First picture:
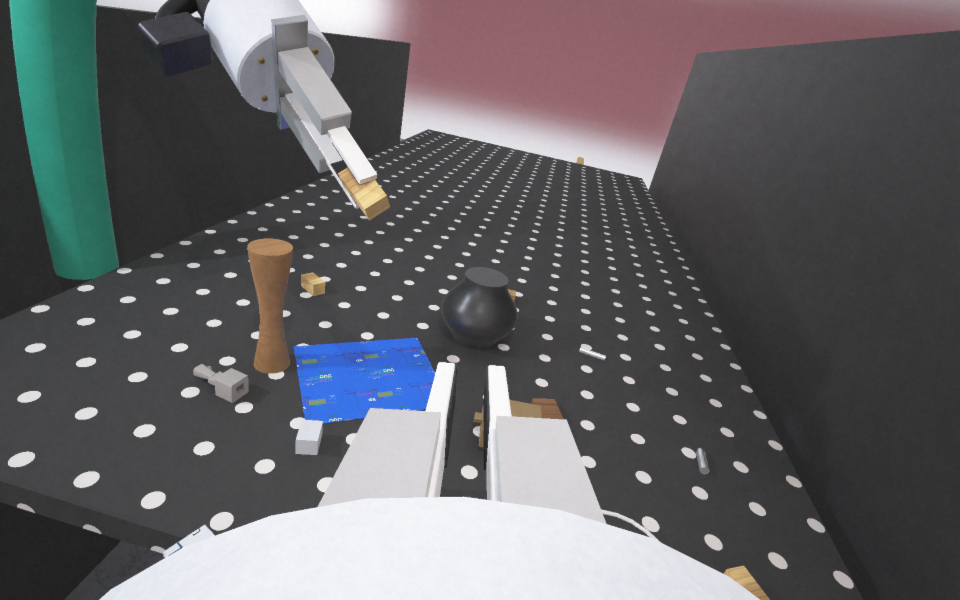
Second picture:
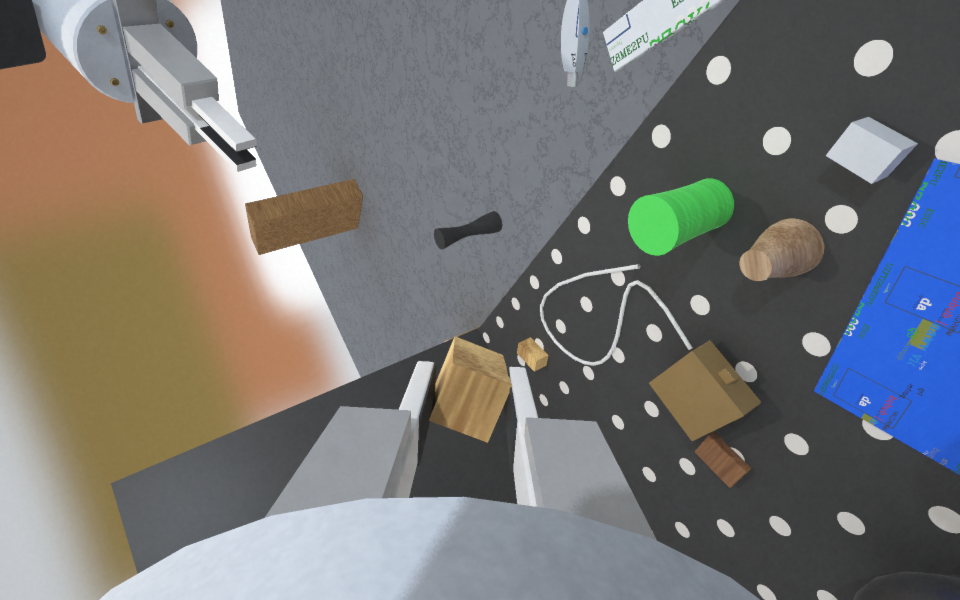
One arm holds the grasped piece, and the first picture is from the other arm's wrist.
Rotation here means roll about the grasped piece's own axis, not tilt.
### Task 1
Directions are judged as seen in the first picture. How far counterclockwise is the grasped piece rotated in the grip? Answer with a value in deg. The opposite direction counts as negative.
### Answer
19
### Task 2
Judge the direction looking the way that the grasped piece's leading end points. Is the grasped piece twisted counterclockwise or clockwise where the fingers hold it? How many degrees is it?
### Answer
clockwise, 19°
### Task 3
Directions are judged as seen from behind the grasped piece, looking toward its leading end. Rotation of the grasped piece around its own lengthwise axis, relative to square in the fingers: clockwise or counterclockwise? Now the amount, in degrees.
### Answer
clockwise, 19°
